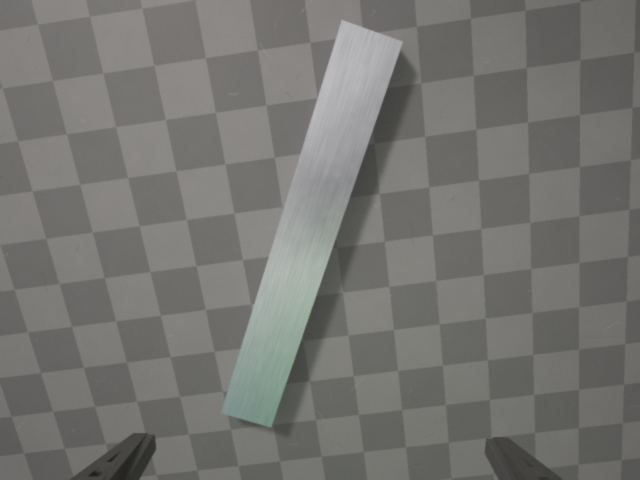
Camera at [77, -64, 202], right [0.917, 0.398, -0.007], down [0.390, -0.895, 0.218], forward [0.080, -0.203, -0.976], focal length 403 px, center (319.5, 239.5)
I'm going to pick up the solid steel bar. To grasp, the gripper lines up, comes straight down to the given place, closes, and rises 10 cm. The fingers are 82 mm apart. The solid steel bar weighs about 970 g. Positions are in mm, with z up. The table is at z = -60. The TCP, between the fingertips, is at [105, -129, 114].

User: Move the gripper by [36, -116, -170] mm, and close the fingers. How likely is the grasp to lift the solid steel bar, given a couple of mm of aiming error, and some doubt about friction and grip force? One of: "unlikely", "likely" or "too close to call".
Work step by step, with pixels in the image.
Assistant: Open fingertips: [246, 419] and [359, 421]
Their height above the table: 4 mm
Way in: clear.
The fingers overlap it by 8 mm from their tips.
They only catch its edge, so the first finger pushes it aside.
Answer: unlikely

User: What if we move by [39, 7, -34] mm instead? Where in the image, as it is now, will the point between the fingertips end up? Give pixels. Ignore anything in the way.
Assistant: [436, 394]
